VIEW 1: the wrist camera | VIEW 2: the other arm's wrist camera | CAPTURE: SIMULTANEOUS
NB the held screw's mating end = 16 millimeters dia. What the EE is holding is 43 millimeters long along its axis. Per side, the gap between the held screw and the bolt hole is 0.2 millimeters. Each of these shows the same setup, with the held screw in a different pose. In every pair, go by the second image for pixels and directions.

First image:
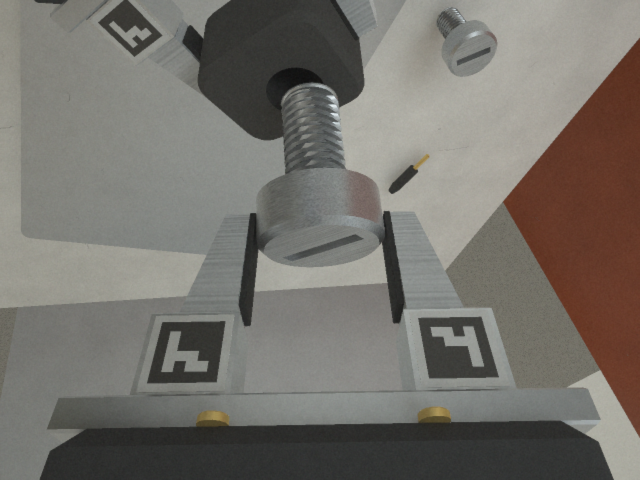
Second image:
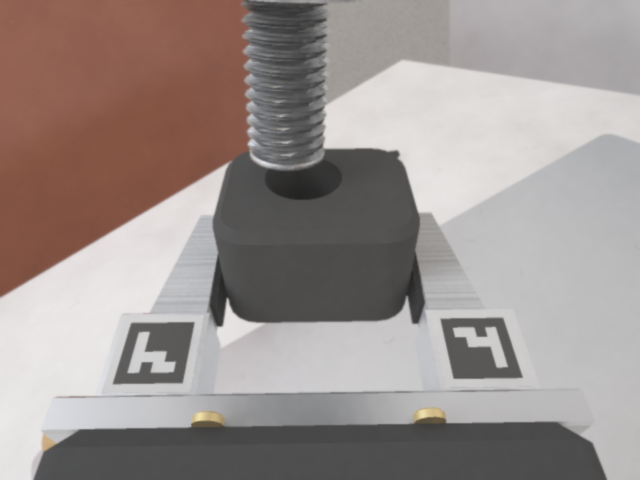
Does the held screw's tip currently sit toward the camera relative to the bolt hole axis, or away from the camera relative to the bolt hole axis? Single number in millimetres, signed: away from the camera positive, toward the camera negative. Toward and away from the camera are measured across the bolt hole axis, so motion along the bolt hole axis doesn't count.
+2

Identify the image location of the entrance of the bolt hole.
[303, 176]

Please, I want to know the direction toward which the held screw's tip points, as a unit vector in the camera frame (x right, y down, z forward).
[-0.04, 0.83, 0.56]

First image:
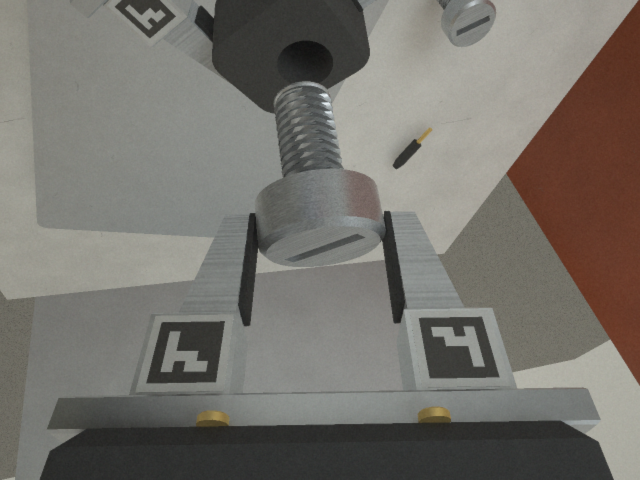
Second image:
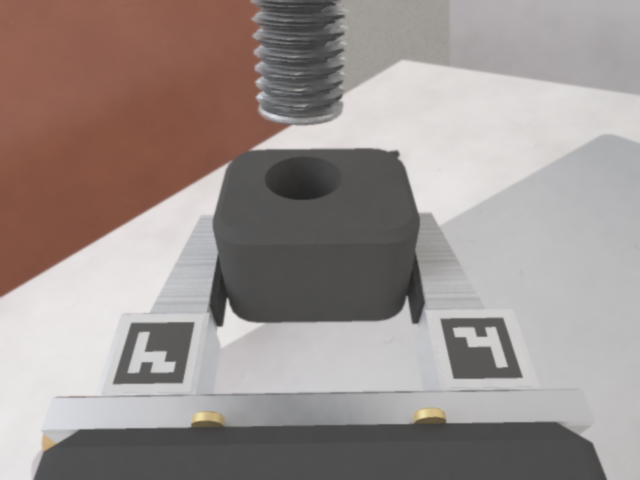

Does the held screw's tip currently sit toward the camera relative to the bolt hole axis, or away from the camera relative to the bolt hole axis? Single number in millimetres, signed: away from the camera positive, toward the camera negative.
-3

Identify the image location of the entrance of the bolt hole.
[303, 176]

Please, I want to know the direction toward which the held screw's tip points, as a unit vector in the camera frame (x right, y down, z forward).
[-0.02, 0.83, 0.56]

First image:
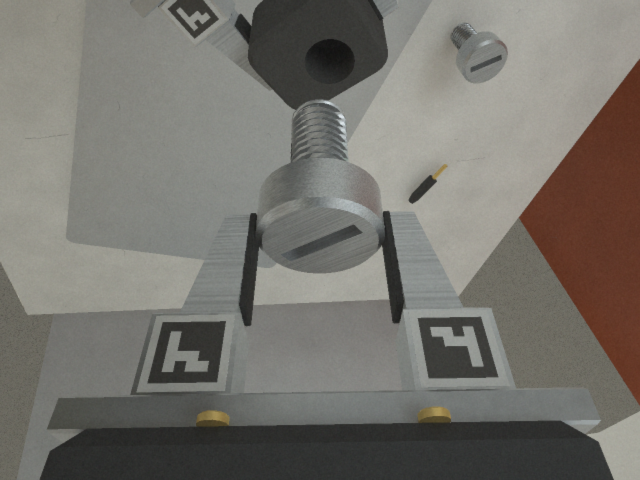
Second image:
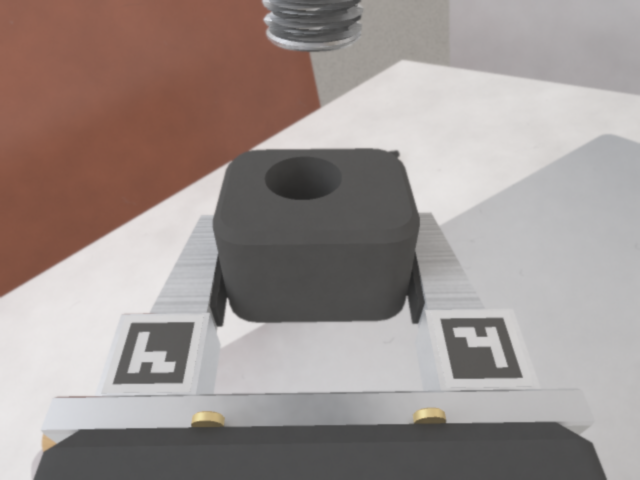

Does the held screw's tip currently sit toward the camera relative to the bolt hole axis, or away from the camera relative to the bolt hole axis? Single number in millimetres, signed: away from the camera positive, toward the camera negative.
-3

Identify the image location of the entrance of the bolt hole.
[303, 176]

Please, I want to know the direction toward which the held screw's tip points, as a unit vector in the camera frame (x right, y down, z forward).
[0.00, 0.74, 0.67]

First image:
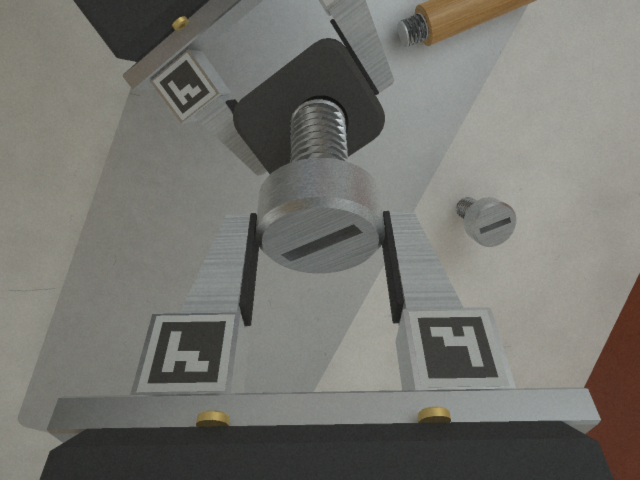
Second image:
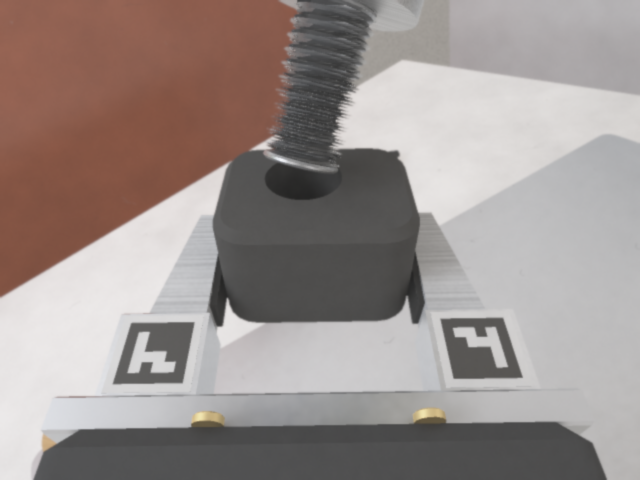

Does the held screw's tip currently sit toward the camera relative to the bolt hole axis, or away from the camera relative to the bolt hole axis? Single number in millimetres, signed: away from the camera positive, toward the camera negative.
-2

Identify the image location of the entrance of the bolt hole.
[303, 176]

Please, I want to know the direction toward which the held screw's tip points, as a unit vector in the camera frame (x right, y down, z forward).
[-0.24, 0.94, 0.25]
